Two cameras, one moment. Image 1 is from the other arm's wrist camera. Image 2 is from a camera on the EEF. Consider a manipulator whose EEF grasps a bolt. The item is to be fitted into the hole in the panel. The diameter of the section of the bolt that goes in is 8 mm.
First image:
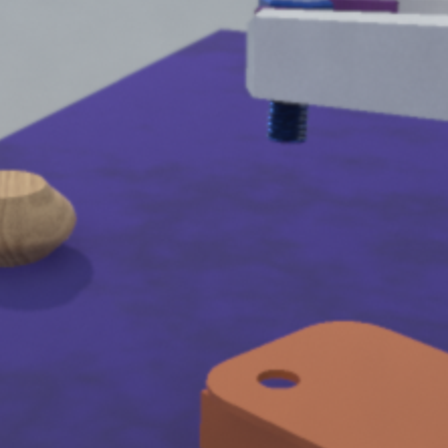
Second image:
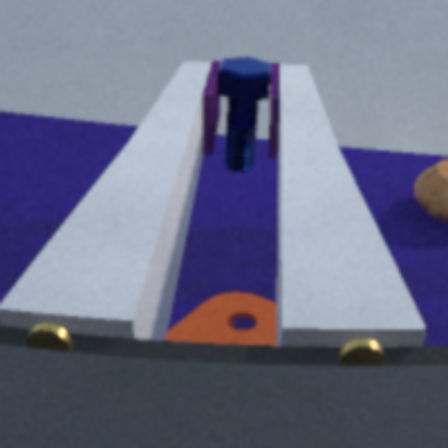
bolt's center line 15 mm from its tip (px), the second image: [242, 112]
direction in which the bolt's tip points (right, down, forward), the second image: [-0.08, 0.93, 0.37]
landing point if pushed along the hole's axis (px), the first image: [277, 382]

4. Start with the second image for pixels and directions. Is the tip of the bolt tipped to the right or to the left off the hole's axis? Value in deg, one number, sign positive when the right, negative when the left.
-3

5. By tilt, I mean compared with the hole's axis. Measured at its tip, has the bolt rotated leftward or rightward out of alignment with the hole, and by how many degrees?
Leftward, 3°
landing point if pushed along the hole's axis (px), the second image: [237, 321]
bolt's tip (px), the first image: [286, 139]
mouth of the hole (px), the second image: [242, 321]
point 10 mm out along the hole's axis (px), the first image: [280, 333]
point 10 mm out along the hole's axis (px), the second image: [242, 294]
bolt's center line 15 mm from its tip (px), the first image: [291, 62]
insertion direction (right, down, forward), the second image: [-0.04, 0.94, 0.35]
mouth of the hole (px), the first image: [278, 379]
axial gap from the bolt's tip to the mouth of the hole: 50.6 mm
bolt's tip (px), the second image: [238, 166]

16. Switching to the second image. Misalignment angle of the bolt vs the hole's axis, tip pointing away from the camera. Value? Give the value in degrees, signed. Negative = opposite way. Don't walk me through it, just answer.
1
